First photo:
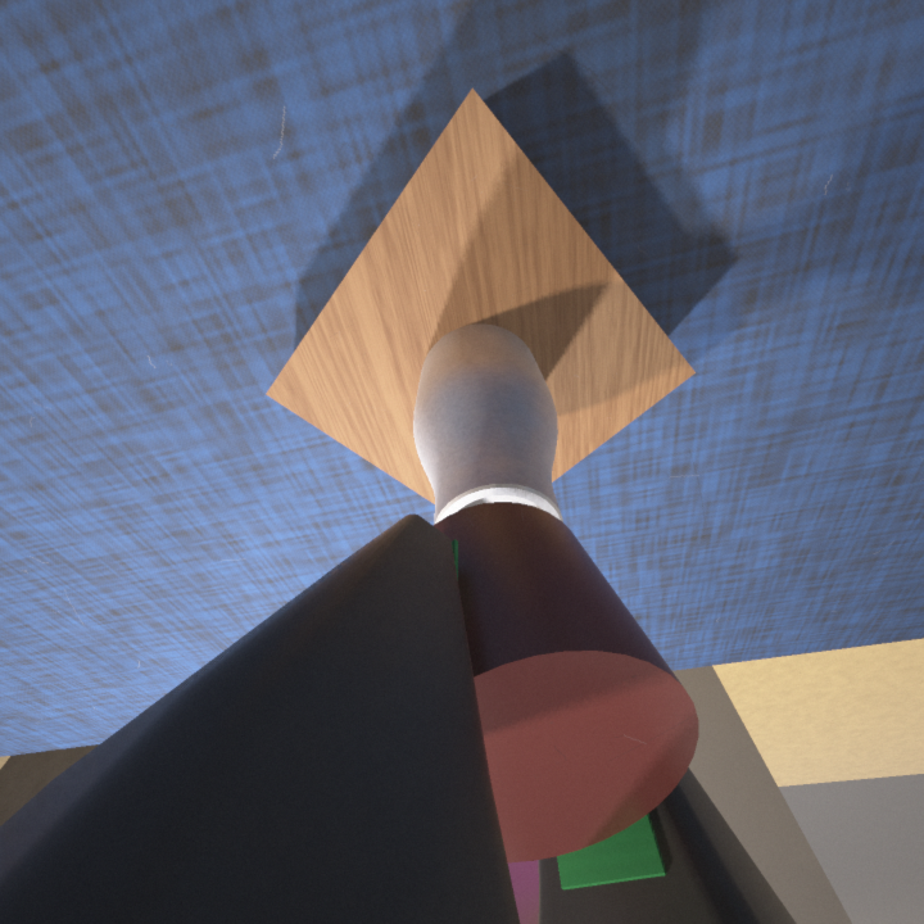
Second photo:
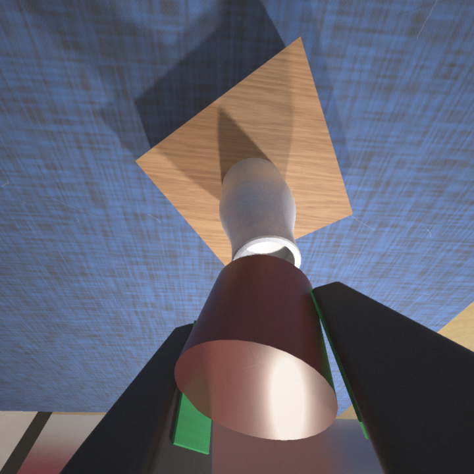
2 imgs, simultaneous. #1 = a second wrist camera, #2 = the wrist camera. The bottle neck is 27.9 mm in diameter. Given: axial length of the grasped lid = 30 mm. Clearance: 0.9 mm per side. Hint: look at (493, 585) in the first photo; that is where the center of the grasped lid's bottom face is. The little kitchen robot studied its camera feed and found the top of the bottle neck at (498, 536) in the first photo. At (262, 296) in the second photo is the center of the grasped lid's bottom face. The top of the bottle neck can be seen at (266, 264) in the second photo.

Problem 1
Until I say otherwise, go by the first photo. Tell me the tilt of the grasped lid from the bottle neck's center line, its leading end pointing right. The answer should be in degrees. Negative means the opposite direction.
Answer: -7

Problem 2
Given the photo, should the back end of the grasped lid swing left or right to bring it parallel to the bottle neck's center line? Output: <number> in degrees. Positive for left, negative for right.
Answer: 7

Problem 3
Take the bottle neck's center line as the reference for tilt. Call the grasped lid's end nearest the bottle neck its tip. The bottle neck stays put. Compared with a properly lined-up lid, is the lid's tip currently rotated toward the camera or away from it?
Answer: The tip is rotated 13° away from the camera.

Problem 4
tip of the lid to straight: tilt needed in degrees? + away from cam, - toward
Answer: -13°

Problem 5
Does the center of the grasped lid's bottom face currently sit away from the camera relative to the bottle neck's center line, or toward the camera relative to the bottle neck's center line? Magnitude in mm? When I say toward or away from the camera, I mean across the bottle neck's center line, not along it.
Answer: toward, 2.7 mm

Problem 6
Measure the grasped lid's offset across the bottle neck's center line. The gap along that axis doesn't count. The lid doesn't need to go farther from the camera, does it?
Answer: Yes, it does.
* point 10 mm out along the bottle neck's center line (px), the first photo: (503, 574)
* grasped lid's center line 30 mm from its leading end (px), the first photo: (546, 766)
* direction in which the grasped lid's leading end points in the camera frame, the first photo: [-0.11, -0.36, 0.93]
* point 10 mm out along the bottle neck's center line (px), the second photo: (269, 284)
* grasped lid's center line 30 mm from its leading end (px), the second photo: (249, 394)
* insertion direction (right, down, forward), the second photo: [0.00, -0.57, 0.82]
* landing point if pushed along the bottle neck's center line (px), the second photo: (258, 267)
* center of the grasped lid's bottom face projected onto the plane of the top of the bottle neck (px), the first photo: (488, 528)

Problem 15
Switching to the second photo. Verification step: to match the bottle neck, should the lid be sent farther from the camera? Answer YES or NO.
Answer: NO

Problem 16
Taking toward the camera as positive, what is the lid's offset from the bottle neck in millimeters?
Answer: -1.0 mm
